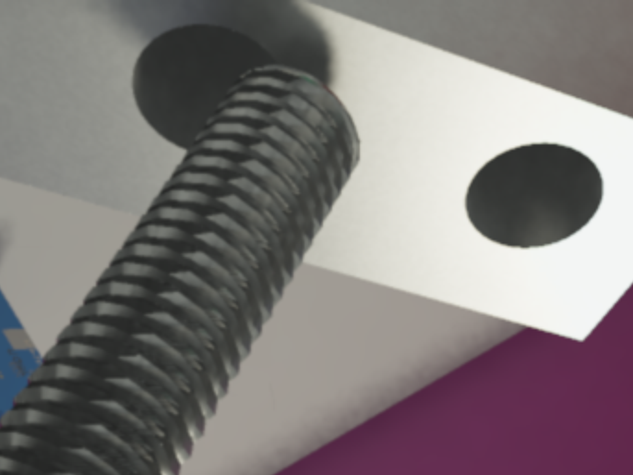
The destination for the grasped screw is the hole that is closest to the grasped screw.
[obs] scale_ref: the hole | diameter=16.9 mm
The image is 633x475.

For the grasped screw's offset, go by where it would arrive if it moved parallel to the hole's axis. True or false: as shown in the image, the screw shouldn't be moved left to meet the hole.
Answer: False
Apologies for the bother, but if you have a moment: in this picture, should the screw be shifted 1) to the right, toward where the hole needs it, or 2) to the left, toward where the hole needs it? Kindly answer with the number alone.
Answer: 2
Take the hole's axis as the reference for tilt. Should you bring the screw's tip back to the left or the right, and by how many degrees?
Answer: The left, 22°
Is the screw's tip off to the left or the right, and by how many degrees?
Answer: The right, 22°
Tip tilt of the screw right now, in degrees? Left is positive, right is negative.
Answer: -22°
